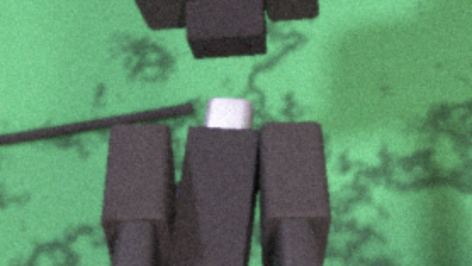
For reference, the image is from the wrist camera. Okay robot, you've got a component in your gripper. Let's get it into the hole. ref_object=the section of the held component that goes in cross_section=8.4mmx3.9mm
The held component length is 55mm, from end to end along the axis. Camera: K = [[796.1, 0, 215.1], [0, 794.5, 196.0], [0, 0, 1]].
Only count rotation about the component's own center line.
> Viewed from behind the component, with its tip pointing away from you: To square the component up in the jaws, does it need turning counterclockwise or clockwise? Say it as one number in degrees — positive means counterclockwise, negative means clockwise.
-7
